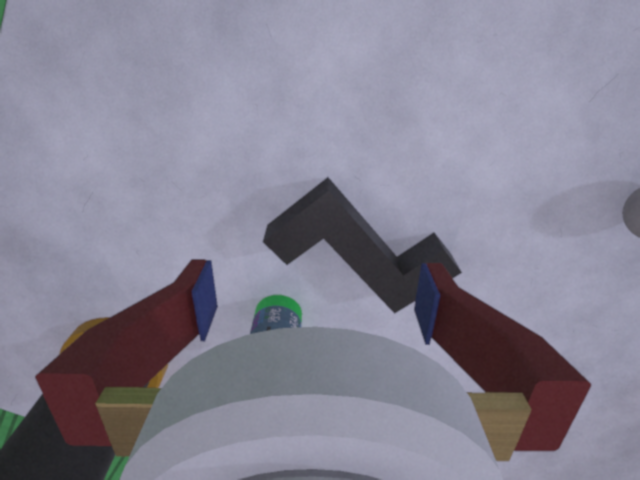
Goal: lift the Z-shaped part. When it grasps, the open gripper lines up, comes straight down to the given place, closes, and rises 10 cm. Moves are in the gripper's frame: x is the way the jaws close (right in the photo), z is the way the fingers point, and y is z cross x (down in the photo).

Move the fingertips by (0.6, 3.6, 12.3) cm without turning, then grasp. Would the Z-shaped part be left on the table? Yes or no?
Yes

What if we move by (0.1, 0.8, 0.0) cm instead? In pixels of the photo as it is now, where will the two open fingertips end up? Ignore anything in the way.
(219, 299) and (416, 302)

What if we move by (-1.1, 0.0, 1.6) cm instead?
(199, 263) and (385, 266)

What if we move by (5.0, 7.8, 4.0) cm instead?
(327, 353) and (466, 355)

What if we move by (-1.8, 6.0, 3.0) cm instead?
(207, 340) and (358, 342)
